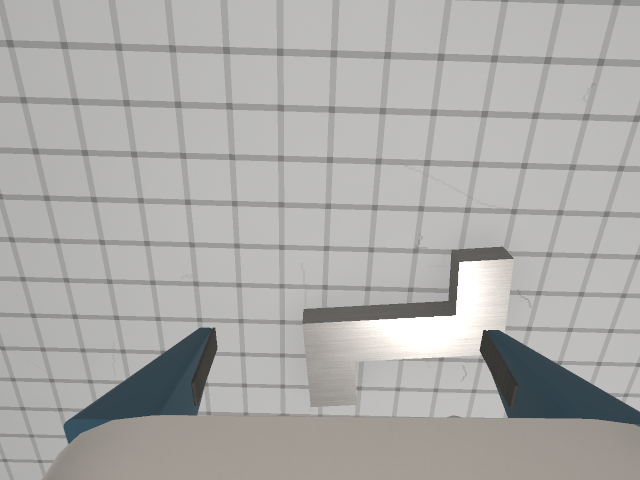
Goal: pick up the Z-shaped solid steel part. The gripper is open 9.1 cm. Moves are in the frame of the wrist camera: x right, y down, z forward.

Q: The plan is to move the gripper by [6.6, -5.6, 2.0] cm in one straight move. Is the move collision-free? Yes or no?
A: No

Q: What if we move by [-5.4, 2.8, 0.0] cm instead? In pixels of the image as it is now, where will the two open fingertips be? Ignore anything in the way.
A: [59, 419] and [323, 421]

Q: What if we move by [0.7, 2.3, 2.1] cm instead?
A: [246, 385] and [478, 387]
